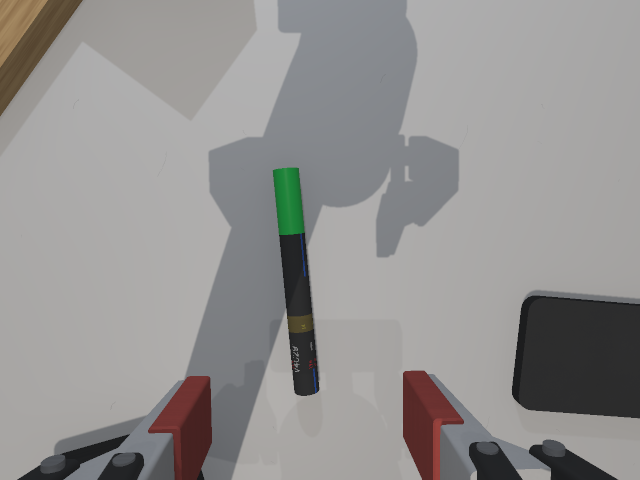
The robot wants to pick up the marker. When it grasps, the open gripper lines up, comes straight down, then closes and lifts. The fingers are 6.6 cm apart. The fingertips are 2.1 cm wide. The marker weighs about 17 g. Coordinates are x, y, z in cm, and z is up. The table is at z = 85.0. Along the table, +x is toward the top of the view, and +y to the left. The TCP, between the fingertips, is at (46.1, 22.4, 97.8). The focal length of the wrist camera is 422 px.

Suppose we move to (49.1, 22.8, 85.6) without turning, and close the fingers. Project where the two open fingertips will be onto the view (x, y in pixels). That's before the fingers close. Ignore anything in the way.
(246, 276) and (351, 274)

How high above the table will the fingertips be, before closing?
0.6 cm

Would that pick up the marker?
Yes.
